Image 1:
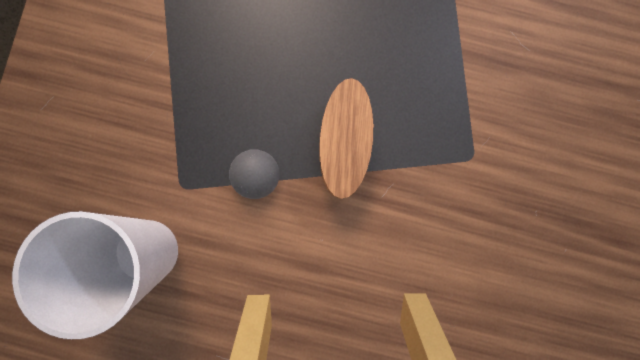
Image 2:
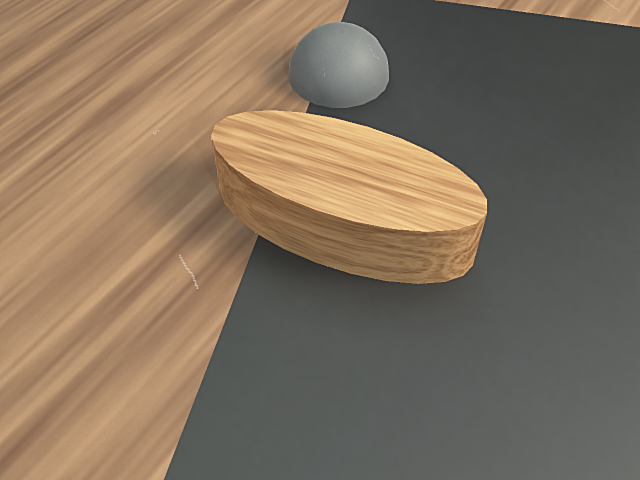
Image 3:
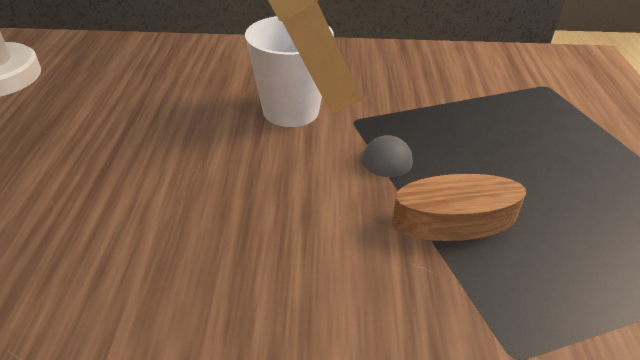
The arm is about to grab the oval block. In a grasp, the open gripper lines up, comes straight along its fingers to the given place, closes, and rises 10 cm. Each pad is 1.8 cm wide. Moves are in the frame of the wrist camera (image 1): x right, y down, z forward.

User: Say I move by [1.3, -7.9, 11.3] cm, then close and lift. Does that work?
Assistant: Yes.

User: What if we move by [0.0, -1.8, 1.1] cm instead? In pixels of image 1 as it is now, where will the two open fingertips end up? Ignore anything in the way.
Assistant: [274, 264] and [396, 263]
